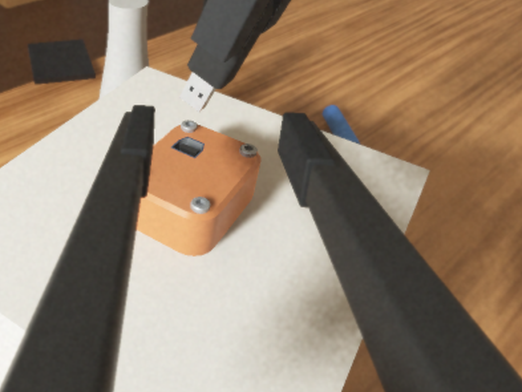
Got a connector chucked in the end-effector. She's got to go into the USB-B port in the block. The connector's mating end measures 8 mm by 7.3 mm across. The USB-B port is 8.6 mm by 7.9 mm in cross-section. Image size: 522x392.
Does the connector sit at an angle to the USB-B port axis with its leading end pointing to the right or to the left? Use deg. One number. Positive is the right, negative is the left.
-17.8
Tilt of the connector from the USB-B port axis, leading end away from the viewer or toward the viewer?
Away
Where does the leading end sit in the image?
[194, 100]
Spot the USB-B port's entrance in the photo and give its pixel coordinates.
[189, 146]
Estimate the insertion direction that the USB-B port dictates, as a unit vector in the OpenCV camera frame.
[-0.03, 0.79, 0.62]
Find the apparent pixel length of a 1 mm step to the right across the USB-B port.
2.9
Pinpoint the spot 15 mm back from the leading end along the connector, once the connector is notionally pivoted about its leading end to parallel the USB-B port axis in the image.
[199, 58]
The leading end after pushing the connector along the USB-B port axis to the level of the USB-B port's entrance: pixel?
[189, 146]
